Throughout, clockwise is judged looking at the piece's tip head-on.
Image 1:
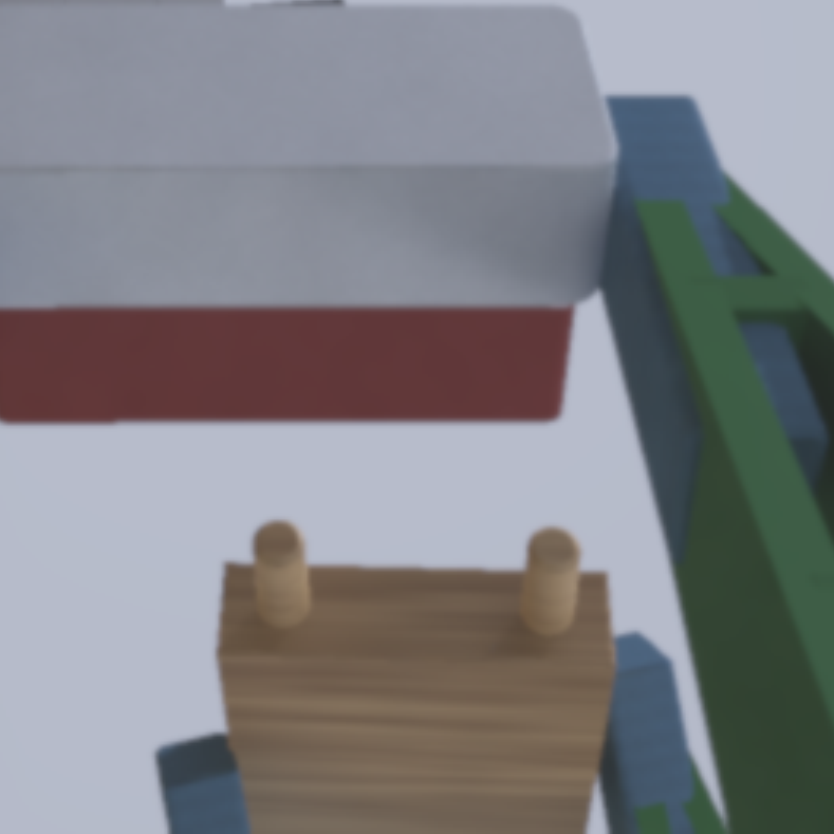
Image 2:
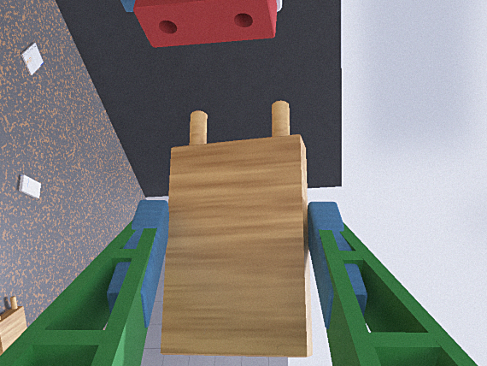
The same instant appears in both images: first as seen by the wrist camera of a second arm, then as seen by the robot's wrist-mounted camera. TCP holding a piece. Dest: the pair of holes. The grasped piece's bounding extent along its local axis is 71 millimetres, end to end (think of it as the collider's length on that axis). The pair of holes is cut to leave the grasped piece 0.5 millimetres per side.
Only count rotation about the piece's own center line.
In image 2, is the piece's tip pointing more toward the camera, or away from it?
away
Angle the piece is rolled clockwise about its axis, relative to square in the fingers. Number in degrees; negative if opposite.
+16
